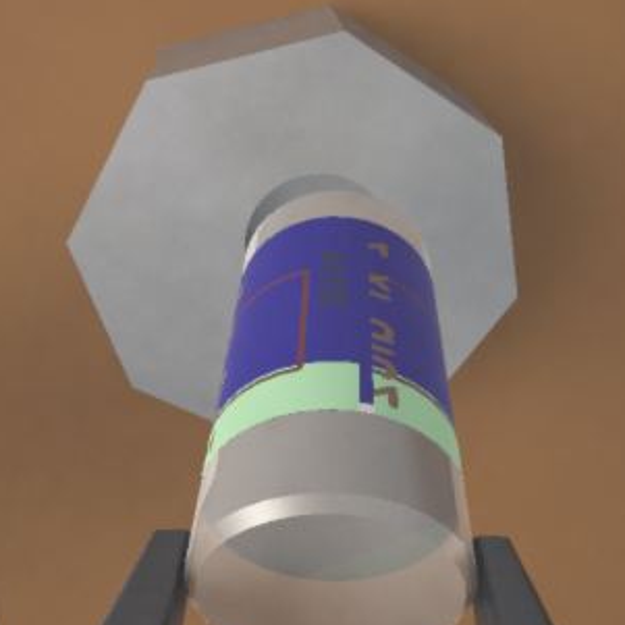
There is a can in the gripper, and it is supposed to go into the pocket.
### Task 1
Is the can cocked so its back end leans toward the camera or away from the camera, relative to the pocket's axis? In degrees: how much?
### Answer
away, 6 degrees
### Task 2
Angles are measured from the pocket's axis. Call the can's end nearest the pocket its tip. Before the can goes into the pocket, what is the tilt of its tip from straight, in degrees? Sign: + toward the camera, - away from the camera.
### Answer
+6°
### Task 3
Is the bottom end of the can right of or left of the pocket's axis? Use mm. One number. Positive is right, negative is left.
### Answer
4
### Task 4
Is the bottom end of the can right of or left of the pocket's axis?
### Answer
right
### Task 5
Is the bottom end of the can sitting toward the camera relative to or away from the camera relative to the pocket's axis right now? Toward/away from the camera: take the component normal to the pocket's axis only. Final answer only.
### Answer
toward
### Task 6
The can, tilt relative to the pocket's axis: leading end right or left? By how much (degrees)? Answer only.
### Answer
right, 7 degrees
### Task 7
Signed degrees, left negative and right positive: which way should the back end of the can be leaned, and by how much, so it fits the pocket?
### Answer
+7°
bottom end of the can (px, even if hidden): (337, 269)
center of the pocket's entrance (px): (318, 244)
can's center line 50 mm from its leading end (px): (334, 409)
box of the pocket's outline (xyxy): [245, 173, 391, 308]
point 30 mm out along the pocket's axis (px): (326, 288)
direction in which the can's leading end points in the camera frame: [0.01, -0.63, 0.77]
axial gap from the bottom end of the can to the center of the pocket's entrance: 56 mm
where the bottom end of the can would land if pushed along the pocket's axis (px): (320, 189)
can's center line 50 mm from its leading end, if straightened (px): (360, 385)
